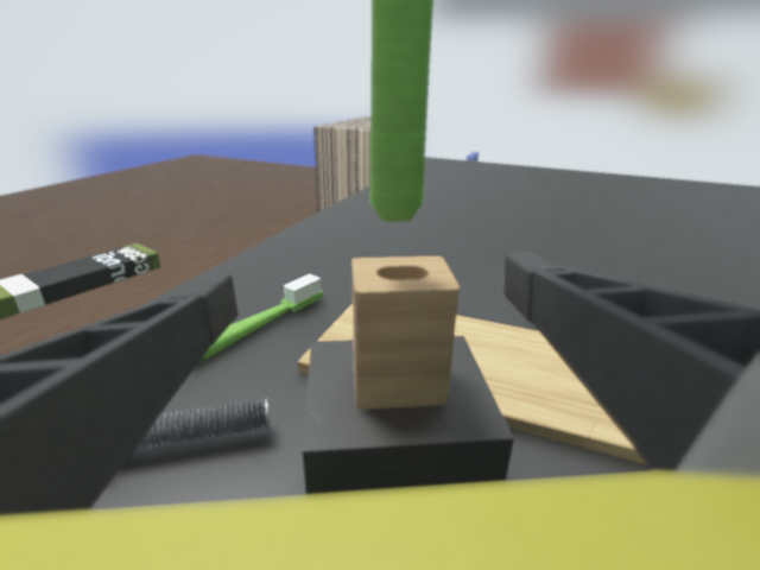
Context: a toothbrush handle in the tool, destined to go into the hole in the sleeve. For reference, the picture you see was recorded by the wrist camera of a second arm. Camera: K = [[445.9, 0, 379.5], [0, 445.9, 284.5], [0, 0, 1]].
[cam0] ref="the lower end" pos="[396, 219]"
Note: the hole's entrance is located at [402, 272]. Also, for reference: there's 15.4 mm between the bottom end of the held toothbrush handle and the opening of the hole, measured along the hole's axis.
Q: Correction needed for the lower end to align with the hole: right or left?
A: right

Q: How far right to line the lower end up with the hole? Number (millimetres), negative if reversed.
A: 2.2

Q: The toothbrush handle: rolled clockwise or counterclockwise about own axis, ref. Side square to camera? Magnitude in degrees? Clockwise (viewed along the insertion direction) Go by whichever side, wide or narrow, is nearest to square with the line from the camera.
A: 7.8 degrees counterclockwise

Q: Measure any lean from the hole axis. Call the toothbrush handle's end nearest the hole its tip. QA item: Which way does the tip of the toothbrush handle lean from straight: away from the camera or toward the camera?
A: The tip leans 2.0° toward the camera.

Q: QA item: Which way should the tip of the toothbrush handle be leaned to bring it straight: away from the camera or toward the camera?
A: The tip should be leaned 2.0° away from the camera.

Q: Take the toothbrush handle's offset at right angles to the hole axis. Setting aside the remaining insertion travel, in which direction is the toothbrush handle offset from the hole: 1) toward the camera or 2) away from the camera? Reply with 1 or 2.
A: 1

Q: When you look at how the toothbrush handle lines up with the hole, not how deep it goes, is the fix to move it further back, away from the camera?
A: Yes

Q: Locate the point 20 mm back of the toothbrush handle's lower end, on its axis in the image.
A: [398, 136]

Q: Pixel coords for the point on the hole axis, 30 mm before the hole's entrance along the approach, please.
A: [407, 160]

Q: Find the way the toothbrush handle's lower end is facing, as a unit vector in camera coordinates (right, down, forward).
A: [-0.01, 0.91, 0.41]

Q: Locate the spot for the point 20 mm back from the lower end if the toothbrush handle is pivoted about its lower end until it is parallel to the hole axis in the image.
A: [398, 137]

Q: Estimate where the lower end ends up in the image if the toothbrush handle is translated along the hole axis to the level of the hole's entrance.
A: [394, 274]
